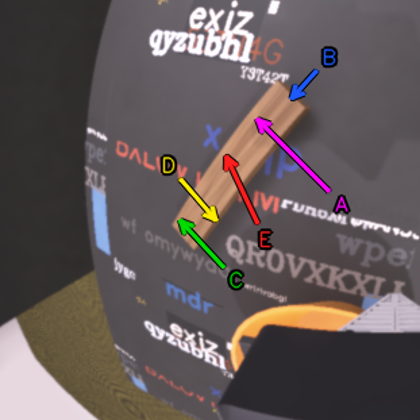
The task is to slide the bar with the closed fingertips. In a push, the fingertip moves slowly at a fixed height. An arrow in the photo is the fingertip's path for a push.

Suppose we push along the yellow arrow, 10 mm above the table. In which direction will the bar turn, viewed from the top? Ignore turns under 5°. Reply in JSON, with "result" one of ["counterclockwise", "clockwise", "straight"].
{"result": "counterclockwise"}
